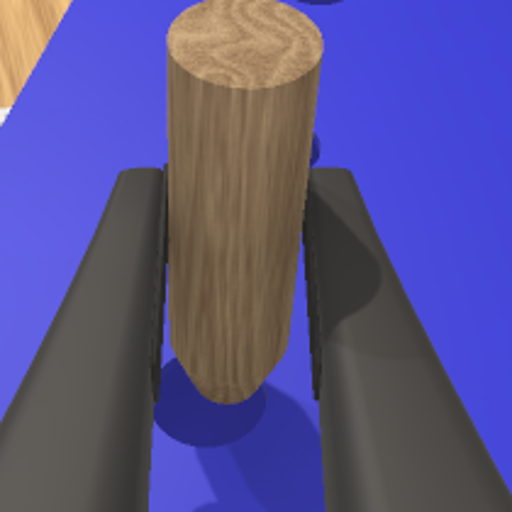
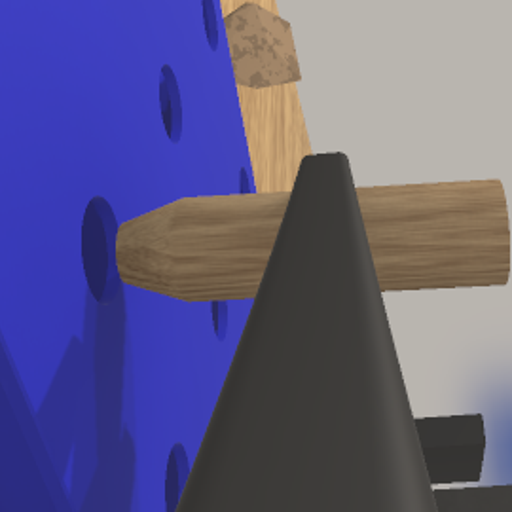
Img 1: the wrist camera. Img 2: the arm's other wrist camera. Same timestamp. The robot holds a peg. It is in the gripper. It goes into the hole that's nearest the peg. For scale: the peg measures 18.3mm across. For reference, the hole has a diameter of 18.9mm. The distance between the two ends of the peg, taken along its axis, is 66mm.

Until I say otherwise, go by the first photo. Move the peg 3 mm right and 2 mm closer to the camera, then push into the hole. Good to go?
Not yet. That move goes the wrong way. Swing the peg's back end 2 degrees left, pivoting on its leading end. Shift the peg 3 mm left and 2 mm closer to the camera. Then guide it straight in.
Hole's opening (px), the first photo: (207, 395)
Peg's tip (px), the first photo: (226, 375)
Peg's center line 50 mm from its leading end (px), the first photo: (239, 140)
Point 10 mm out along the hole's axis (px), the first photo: (206, 357)
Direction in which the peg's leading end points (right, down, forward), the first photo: [-0.05, 0.74, 0.68]
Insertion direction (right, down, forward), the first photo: [-0.01, 0.74, 0.68]
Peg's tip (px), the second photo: (125, 253)
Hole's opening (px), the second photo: (102, 250)
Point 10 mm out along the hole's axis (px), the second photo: (159, 245)
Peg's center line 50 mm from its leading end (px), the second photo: (409, 237)
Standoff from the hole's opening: 3 mm
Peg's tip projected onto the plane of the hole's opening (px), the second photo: (110, 254)
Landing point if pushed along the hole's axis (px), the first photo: (226, 385)
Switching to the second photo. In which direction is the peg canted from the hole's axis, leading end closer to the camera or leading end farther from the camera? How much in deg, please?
Closer, 2 degrees
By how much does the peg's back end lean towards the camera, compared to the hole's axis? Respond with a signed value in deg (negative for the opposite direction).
-2
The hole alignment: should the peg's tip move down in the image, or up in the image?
Up
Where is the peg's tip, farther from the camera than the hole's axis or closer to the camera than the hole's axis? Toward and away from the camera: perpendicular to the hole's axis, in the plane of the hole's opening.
Farther
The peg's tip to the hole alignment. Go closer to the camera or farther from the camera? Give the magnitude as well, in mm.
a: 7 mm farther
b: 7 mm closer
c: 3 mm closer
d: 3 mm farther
c
